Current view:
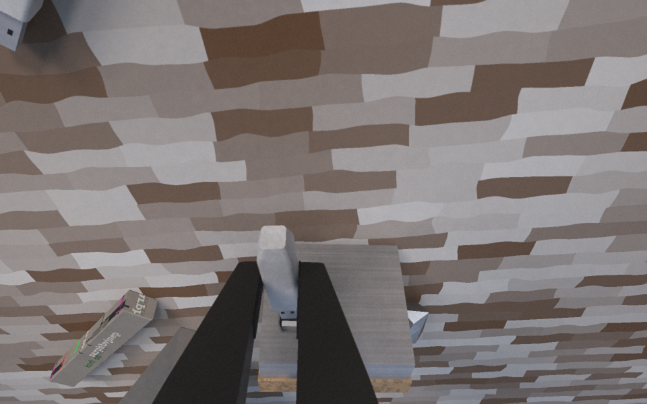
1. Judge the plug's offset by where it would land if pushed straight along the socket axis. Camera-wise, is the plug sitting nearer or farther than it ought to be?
nearer
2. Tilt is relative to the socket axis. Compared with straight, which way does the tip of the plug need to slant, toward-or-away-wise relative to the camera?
Toward the camera
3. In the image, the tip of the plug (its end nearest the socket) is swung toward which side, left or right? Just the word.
right
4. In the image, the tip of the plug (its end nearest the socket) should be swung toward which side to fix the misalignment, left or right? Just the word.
left
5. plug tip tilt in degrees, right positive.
5
